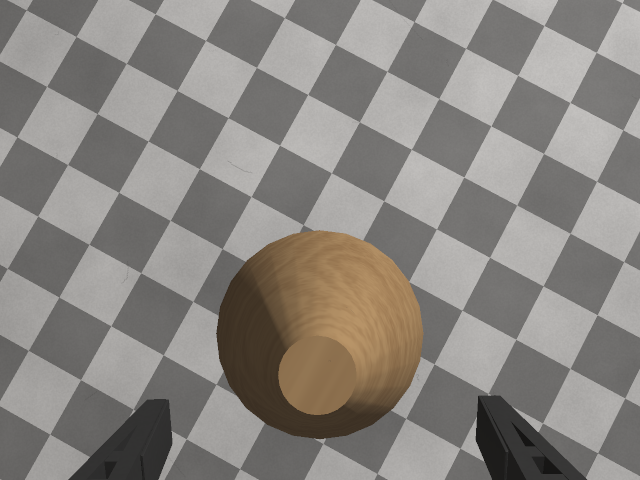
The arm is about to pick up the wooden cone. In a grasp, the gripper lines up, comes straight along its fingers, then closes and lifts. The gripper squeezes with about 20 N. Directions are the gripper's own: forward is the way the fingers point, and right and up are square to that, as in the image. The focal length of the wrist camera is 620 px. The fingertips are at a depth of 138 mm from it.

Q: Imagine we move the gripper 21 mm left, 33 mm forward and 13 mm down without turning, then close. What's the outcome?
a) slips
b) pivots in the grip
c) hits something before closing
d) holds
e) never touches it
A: c
